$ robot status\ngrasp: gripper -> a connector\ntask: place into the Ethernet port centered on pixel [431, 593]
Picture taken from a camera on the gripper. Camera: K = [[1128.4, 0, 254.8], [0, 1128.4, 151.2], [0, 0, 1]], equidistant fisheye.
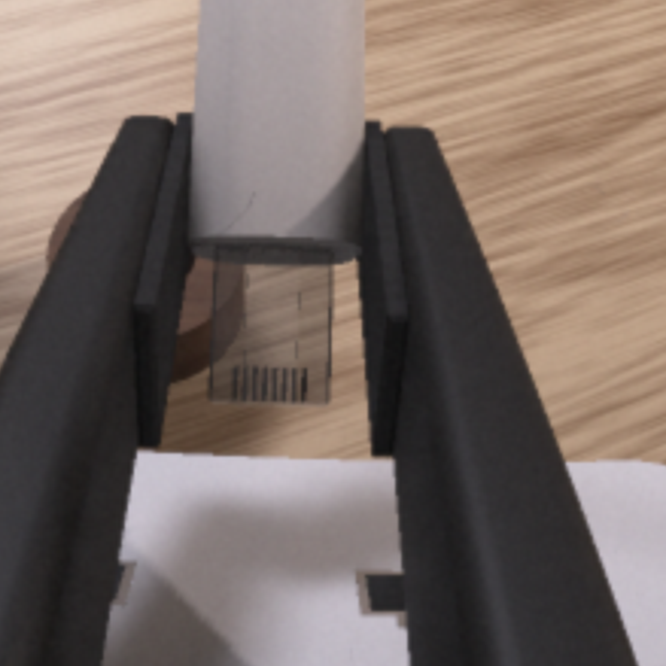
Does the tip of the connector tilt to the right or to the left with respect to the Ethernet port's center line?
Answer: Right

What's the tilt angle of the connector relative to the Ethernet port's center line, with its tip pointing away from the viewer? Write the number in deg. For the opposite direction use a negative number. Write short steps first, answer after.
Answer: If it were straight, the connector would be seen about 71° from end-on
It's seen about 93° from end-on
Its rear end leans 93 - 71 = 22° away from the viewer, so its tip points toward the viewer
=> -22

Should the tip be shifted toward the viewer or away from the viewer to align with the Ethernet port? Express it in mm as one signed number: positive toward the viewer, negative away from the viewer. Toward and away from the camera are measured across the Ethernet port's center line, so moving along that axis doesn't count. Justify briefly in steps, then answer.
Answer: Tip at (268, 405), Ethernet port at (431, 593)
Gap along the axis ≈ 16.5 mm
Pushed straight in, it lands at (262, 554)
Its miss has a component of 29.5 px away from the viewer
Scale that way ≈ 4.58 px/mm
Offset = 29.5 / 4.58 = 6.4 mm
=> 6.4

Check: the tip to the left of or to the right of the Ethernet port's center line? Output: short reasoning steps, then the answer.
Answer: Tip at (268, 405), Ethernet port at (431, 593)
Gap along the axis ≈ 16.5 mm
Pushed straight in, it lands at (262, 554)
Its miss has a component of 170.9 px to the left
Scale that way ≈ 10.07 px/mm
Offset = 170.9 / 10.07 = 17.0 mm
=> Left
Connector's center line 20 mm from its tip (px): (275, 206)
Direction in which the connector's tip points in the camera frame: [-0.04, 0.96, -0.27]
